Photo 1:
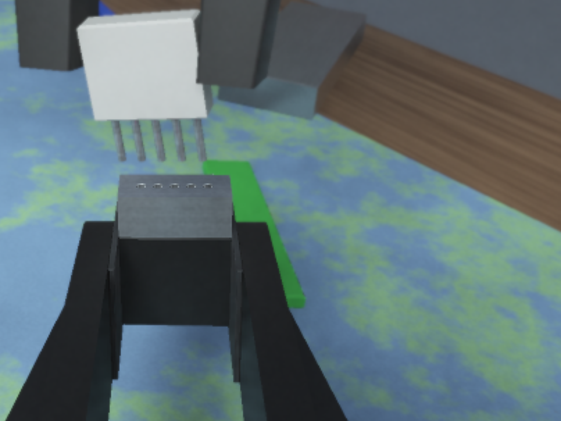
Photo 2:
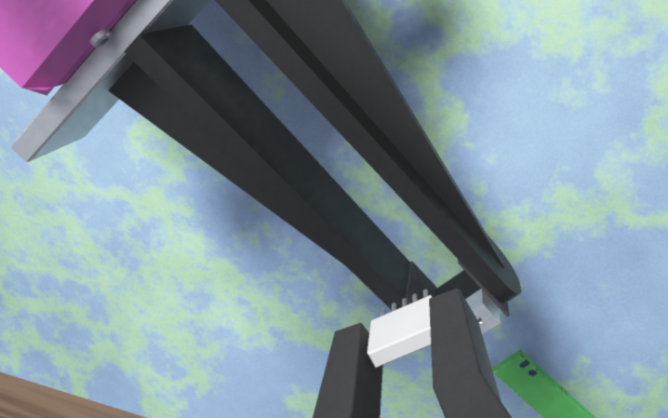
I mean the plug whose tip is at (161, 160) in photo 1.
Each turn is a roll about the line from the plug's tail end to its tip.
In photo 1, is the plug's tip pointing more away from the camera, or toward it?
Away
